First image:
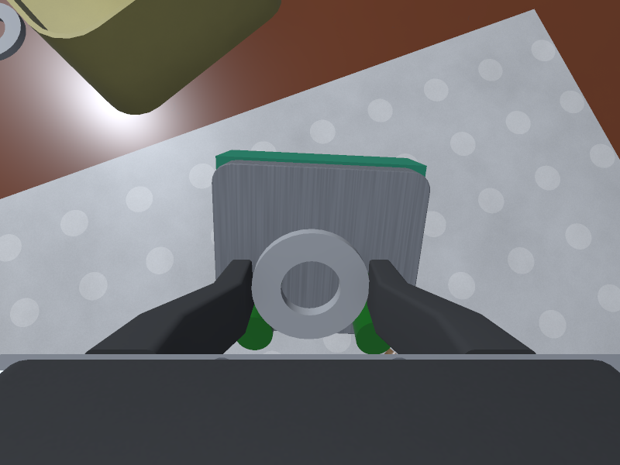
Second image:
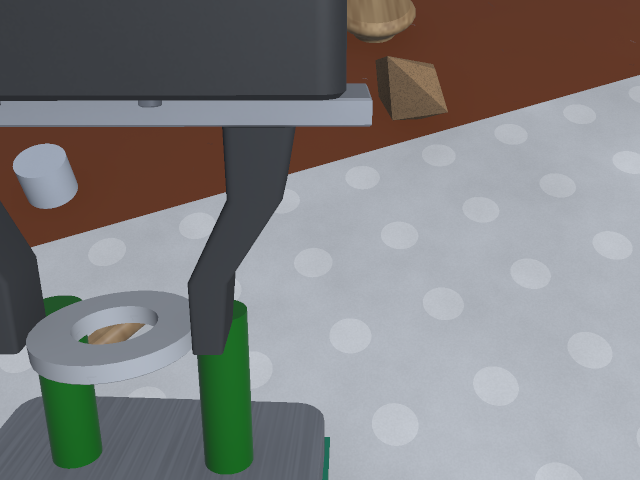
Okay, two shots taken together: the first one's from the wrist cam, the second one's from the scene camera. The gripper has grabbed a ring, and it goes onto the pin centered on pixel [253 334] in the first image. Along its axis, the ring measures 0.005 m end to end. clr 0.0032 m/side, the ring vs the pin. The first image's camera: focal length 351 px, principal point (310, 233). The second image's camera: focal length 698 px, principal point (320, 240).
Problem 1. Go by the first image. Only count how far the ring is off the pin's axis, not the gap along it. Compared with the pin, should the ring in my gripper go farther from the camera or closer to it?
It should go farther from the camera.
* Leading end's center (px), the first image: (310, 282)
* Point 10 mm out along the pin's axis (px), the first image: (249, 349)
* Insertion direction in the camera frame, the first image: [0.00, -0.31, 0.95]
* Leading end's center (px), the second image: (117, 341)
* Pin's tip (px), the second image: (220, 310)
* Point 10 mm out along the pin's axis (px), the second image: (218, 278)
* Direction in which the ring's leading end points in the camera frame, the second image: [0.05, 0.94, 0.33]
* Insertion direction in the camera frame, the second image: [0.00, 0.94, 0.34]
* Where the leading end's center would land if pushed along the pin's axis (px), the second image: (118, 350)
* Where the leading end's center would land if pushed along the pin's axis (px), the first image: (310, 279)
